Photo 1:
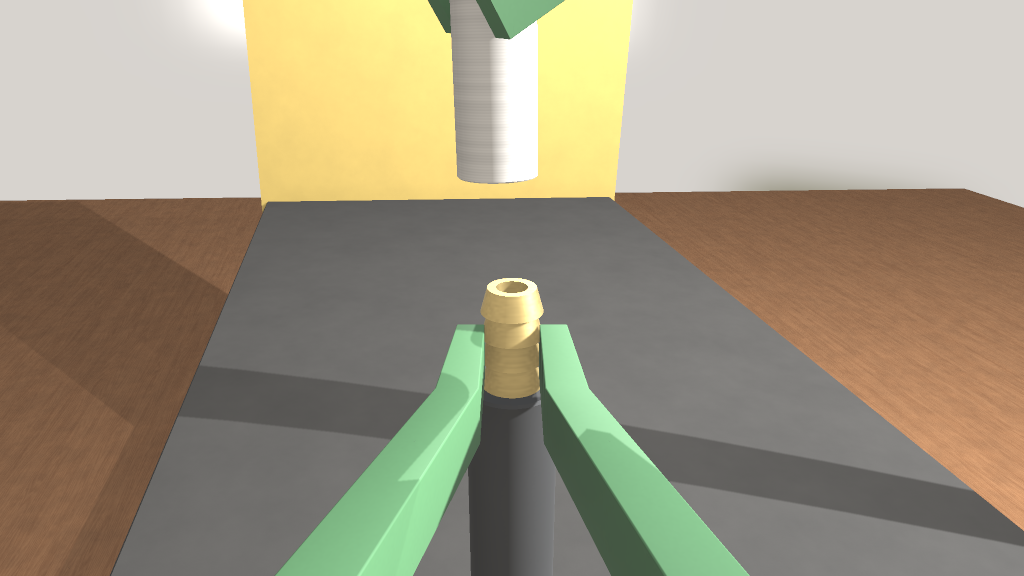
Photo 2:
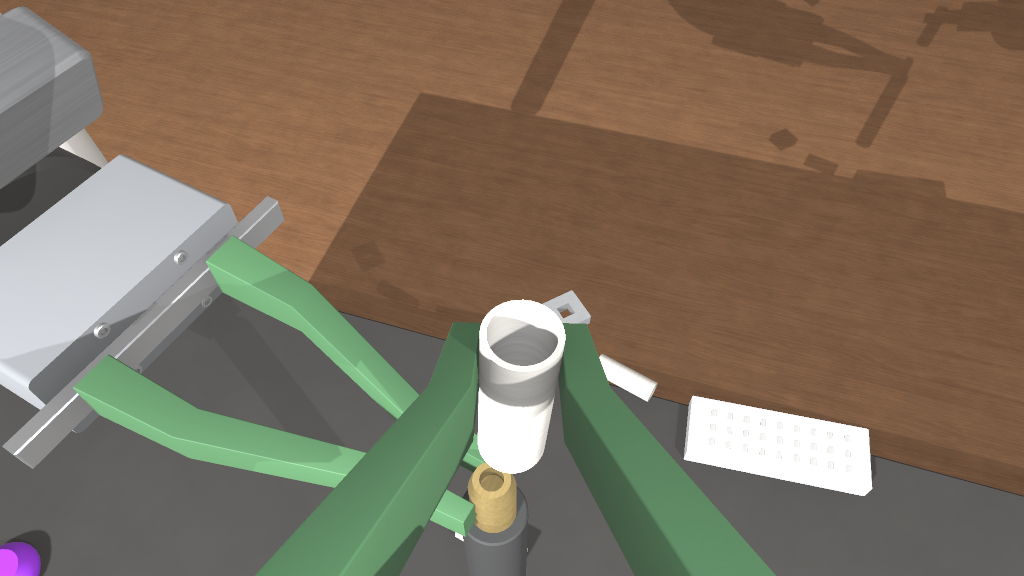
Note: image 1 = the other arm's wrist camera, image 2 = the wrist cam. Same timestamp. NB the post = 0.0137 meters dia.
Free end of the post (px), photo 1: [512, 287]
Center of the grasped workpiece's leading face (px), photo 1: [497, 176]
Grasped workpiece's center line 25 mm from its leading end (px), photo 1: [494, 48]
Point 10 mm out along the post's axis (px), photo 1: [512, 242]
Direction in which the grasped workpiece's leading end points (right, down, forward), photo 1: [0.02, 0.94, 0.33]
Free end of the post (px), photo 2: [491, 479]
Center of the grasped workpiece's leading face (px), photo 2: [511, 441]
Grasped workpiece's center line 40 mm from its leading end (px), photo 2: [520, 357]
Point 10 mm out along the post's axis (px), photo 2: [490, 464]
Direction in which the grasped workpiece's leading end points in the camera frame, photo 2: [-0.05, 0.60, 0.80]
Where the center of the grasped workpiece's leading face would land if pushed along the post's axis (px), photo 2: [511, 478]
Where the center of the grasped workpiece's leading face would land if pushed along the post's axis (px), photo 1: [498, 279]
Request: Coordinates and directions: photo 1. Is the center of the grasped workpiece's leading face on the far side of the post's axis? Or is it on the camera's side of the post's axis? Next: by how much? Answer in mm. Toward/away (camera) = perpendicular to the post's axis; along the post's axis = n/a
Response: Far side, 4.6 mm
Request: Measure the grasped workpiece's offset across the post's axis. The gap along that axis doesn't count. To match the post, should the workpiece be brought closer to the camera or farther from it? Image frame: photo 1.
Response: Closer
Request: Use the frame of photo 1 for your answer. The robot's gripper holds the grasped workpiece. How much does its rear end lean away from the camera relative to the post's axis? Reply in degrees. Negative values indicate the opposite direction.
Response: 3
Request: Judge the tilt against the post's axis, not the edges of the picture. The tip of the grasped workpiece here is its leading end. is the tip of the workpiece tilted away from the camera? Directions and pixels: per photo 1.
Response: no
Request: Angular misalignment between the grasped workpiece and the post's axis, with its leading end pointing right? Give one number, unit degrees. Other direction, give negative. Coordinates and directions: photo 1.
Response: 1
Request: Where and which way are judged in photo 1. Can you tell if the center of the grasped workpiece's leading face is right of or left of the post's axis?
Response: Left
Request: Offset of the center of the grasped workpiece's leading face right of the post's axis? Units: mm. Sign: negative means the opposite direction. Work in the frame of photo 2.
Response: 5.5
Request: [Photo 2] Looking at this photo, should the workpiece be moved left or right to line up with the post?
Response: It should be moved left.
